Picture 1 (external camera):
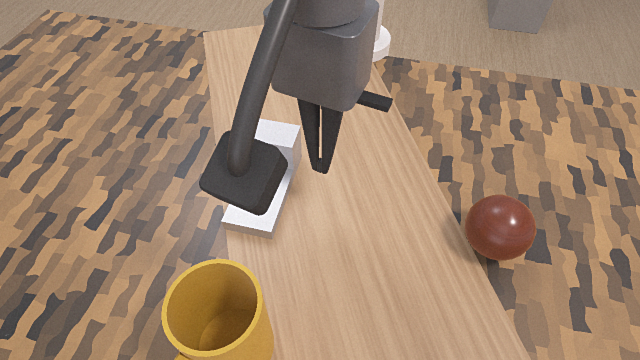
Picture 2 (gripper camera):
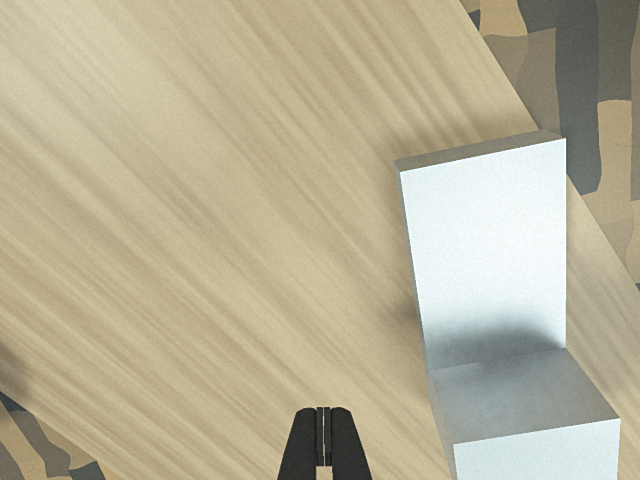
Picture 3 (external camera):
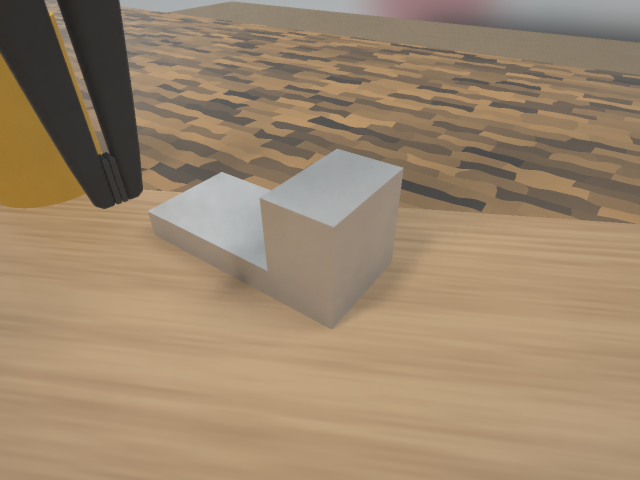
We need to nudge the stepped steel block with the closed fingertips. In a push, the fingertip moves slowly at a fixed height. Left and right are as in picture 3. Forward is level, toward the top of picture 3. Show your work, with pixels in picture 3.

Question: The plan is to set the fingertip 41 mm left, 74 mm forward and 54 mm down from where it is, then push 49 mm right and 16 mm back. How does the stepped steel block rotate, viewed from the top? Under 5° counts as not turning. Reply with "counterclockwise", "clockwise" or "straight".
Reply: Center of mass: (291, 230)
Path: (125, 213) to (205, 229)
Looking along the push, its line passes 2 mm left of the center of mass.
That leaves almost no lever to turn it.
Answer: straight
